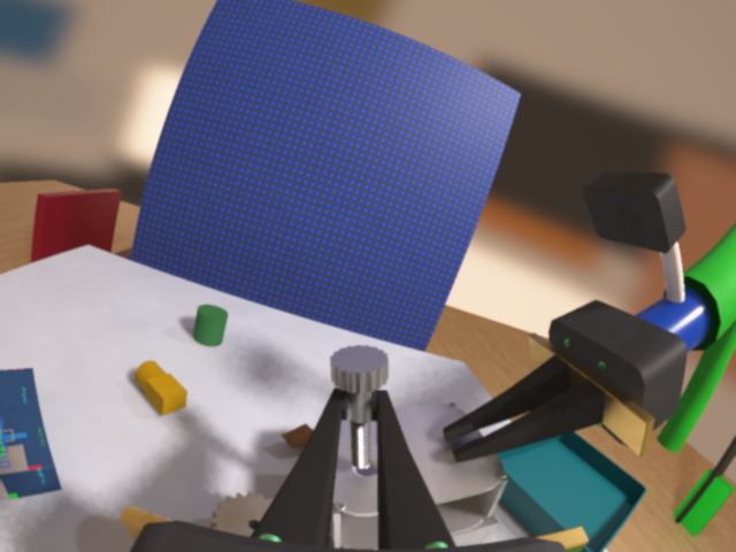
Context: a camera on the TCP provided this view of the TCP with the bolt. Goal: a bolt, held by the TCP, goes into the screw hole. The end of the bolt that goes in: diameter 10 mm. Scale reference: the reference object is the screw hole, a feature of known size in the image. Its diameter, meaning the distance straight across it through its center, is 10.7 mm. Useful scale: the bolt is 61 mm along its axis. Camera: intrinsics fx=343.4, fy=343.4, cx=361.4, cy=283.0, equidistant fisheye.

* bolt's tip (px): (361, 462)
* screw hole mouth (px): (366, 467)
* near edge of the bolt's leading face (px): (360, 469)
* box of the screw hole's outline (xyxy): [355, 460, 376, 475]
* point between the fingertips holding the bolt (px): (360, 393)
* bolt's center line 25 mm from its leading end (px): (360, 425)
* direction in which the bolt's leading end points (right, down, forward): [0.01, 0.96, 0.28]
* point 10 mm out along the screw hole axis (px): (367, 454)
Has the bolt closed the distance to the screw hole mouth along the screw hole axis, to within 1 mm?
no
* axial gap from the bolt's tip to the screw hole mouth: 6.4 mm
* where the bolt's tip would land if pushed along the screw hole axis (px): (360, 470)
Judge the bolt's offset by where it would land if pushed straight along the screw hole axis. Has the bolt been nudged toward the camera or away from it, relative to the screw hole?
Toward it
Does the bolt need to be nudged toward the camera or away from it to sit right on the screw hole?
Away from it
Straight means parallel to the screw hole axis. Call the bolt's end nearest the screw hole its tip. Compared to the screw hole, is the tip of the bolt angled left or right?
Right.
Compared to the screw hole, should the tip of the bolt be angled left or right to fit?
Left.
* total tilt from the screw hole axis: 3°
